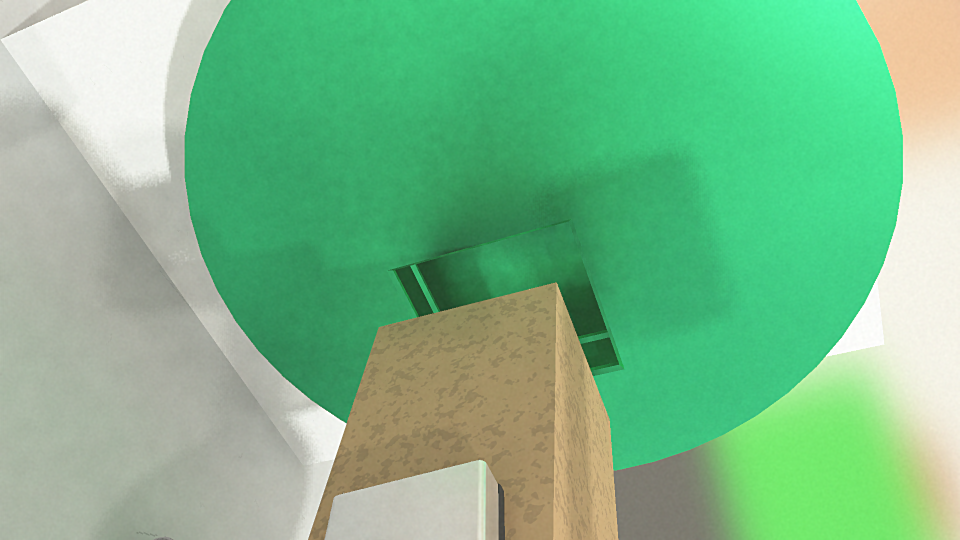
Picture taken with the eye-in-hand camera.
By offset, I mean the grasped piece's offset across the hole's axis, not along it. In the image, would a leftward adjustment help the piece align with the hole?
No
